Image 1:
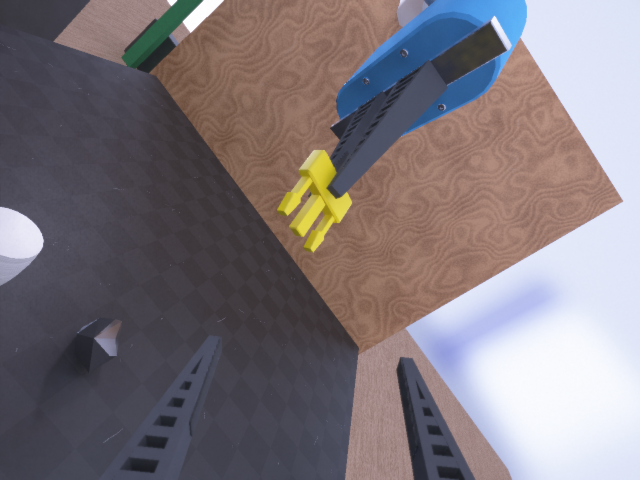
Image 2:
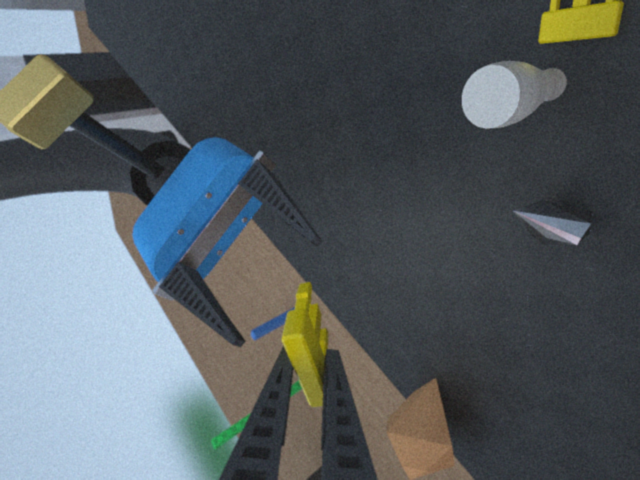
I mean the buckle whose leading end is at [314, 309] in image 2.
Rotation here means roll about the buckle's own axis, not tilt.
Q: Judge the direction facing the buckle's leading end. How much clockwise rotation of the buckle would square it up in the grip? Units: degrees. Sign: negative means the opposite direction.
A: -23
